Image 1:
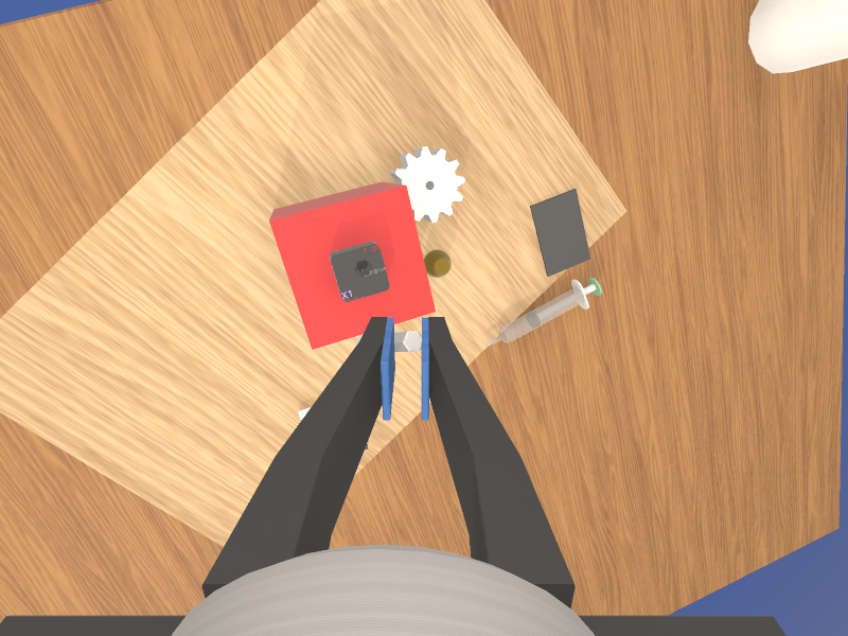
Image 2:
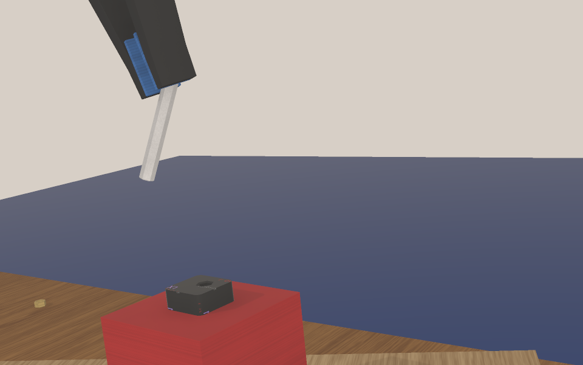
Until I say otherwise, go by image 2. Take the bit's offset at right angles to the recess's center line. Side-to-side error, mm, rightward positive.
-25 mm
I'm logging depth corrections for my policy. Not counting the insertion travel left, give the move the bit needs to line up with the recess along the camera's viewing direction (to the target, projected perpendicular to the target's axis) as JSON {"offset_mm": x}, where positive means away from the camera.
{"offset_mm": 2}
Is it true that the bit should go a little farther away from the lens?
Yes
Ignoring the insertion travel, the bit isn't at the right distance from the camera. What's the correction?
Move it farther from the camera.
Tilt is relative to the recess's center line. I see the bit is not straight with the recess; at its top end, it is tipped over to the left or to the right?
It is tipped to the right.
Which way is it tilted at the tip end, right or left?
left
